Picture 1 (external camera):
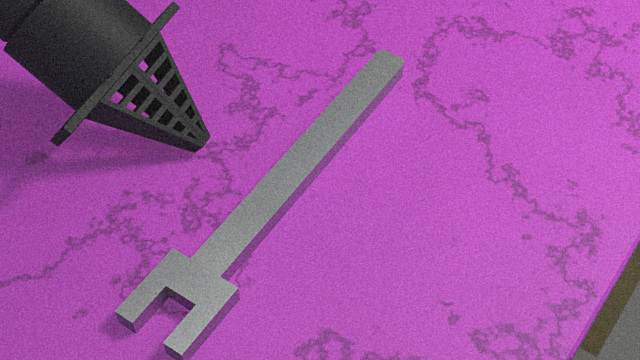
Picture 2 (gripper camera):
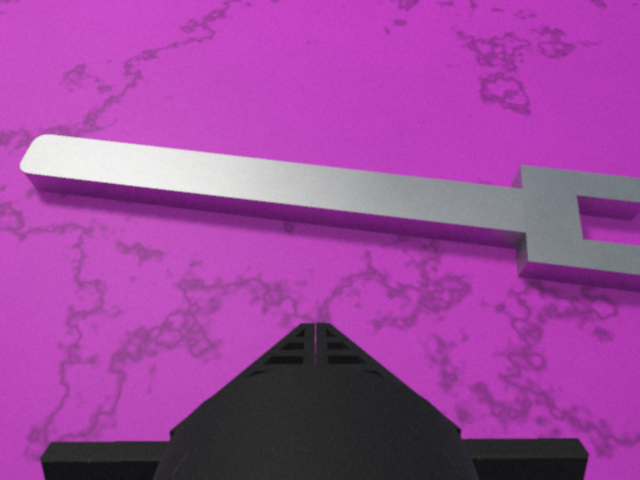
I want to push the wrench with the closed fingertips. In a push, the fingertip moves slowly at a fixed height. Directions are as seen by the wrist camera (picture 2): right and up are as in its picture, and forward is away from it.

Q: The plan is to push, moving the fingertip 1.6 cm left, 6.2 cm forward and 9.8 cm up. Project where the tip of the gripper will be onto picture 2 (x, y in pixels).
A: (282, 100)

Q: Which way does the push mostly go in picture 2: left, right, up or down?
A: up

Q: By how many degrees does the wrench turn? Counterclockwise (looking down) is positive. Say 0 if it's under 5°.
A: -29
